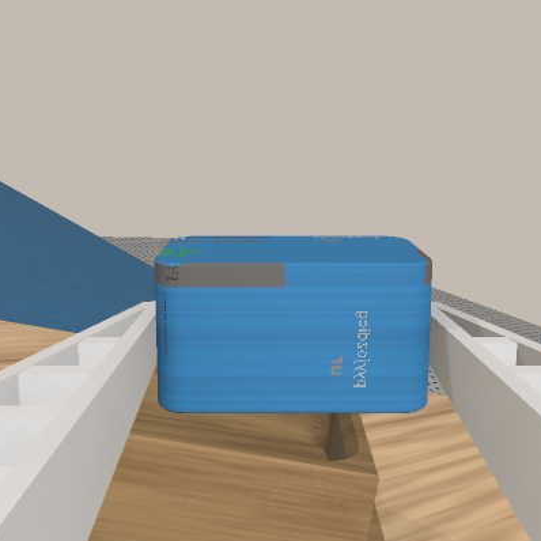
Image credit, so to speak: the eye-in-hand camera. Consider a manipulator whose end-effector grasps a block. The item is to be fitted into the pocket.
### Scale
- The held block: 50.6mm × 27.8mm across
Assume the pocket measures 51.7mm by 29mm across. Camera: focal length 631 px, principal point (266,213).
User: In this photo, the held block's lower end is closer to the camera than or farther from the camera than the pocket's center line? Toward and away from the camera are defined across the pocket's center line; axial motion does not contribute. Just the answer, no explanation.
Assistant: farther
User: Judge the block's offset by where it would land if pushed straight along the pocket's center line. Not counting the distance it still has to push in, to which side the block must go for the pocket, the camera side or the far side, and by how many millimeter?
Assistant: To the camera side, 4.4 mm.
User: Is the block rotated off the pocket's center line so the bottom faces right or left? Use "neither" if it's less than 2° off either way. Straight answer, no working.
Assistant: right
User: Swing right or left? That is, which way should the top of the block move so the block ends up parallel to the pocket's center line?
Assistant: right
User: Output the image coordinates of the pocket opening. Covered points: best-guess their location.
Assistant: (213,399)
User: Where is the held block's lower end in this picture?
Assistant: (290,383)
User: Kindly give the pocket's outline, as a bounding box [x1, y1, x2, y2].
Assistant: [58, 351, 352, 459]
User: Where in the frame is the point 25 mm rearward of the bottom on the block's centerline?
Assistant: (291,261)
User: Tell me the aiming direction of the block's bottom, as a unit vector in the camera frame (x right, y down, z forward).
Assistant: [0.00, 0.99, 0.14]
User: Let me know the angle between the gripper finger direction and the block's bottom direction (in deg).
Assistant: 90°
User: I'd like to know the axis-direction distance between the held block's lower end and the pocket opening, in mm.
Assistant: 4.4 mm
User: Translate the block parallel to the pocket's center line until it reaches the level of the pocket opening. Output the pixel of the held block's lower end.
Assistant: (286,403)
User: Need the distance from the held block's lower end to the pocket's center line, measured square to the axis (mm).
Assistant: 15.2 mm
